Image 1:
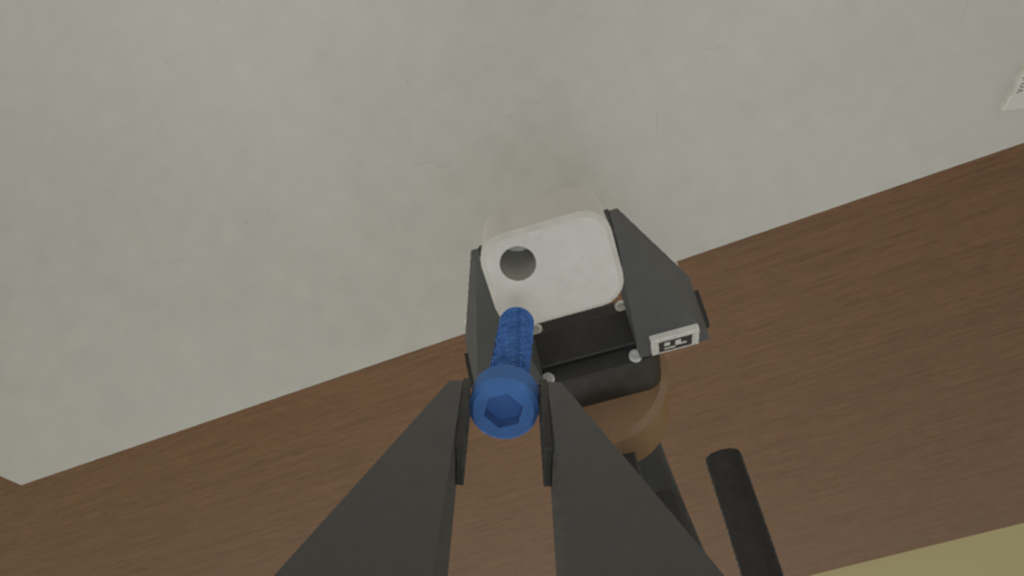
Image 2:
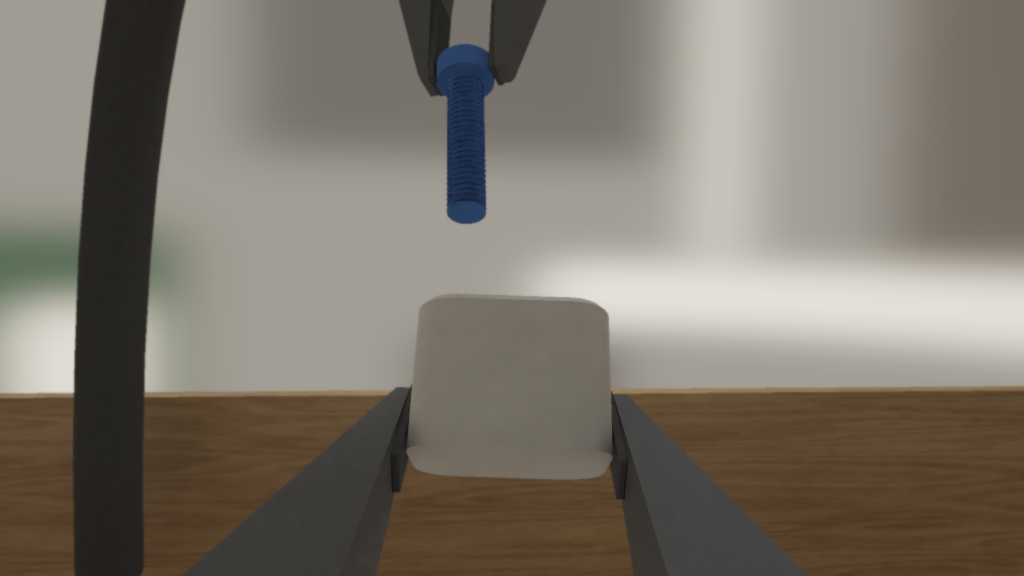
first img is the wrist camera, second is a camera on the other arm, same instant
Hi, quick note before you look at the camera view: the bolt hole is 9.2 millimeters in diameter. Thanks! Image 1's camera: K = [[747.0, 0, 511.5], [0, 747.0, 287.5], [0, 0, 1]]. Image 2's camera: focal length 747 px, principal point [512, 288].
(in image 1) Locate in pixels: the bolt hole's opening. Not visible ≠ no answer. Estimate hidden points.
[517, 263]

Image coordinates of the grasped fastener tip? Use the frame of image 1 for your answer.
[517, 322]

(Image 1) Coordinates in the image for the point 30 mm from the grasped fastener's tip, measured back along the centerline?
[507, 385]

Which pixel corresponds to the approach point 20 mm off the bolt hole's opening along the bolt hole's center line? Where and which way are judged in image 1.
[518, 293]

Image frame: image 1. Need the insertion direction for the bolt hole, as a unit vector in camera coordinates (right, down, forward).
[0.00, -0.36, 0.93]

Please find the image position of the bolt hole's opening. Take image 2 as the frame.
[472, 329]

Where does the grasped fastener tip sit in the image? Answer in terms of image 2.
[466, 214]

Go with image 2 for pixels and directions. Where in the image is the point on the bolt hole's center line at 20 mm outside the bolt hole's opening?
[478, 237]

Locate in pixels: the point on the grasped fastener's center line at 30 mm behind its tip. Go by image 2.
[465, 95]

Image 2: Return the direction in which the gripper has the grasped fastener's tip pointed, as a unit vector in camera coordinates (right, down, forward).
[0.03, 0.89, -0.45]

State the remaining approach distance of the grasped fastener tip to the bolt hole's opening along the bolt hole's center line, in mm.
21.8 mm

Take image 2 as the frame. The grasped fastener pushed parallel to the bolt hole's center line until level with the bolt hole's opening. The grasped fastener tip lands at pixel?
[459, 317]

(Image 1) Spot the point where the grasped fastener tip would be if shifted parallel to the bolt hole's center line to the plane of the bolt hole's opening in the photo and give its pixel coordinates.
[516, 286]

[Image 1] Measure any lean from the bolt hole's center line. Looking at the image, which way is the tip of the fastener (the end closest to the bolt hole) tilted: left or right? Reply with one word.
right

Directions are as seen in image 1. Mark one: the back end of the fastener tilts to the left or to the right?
left

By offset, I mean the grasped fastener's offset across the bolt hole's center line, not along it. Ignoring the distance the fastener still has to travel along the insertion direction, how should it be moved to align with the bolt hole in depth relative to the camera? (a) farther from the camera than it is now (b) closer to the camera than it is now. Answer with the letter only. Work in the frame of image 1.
b
